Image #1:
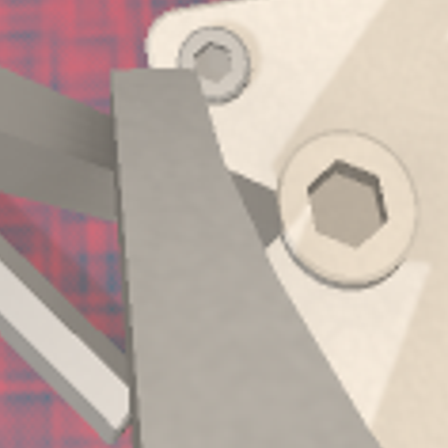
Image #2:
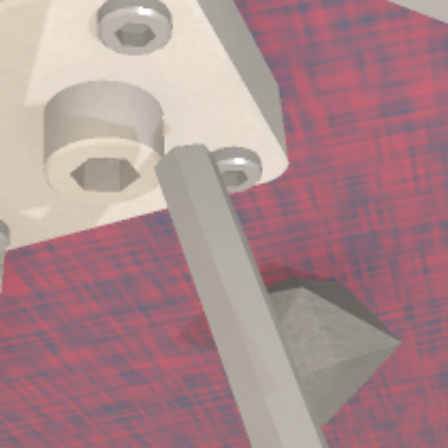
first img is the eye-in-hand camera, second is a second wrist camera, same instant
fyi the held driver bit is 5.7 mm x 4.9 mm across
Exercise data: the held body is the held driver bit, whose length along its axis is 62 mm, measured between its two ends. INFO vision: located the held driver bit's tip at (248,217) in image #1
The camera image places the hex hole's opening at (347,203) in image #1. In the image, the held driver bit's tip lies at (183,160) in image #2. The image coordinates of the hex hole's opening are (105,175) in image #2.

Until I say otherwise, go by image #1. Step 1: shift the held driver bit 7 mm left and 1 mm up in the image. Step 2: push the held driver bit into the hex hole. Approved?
Not yet. That move goes the wrong way. Swing the held driver bit's tail end 13° right, pivoting on its tip. Shift the held driver bit 7 mm right and 1 mm up in the image. Then guide it straight in.
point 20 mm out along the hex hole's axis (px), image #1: (358,162)
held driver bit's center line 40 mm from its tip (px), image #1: (49,146)
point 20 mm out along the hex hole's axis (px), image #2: (110,376)
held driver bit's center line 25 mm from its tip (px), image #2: (270,394)
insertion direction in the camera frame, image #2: [-0.20, -0.81, 0.55]
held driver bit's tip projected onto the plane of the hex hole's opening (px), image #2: (183,154)
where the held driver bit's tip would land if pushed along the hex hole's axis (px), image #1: (249,218)
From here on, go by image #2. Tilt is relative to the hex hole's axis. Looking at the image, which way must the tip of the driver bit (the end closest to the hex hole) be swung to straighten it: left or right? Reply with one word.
right
